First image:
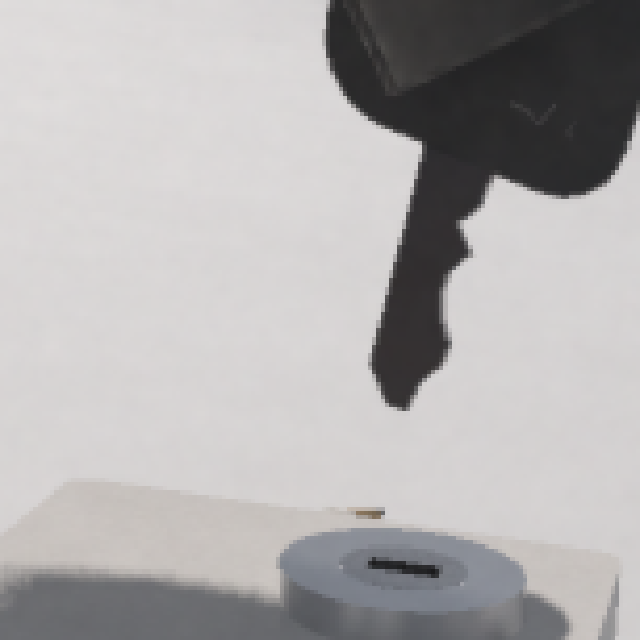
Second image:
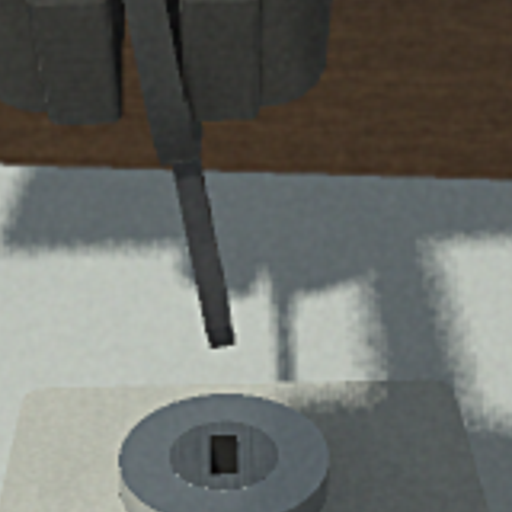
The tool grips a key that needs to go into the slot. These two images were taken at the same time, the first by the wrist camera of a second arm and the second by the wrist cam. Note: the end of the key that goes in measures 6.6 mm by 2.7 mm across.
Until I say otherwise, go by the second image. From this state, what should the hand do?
Tilt the key's rear end 9° right and 13° to the near side, pivoting on its lower end. Move the key 1 mm to the far side. Then push it straight in.
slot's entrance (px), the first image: (404, 568)
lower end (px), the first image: (397, 407)
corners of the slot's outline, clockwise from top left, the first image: (371, 557), (443, 567), (437, 578), (365, 568)
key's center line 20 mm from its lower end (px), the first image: (455, 185)
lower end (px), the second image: (223, 344)
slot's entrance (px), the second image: (223, 454)
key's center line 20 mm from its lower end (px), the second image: (187, 167)
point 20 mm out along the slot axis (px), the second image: (220, 305)
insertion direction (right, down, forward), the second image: [0.02, 0.89, 0.45]
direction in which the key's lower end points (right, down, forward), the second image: [0.18, 0.96, 0.23]
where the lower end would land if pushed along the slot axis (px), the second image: (225, 458)
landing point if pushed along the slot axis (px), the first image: (397, 567)
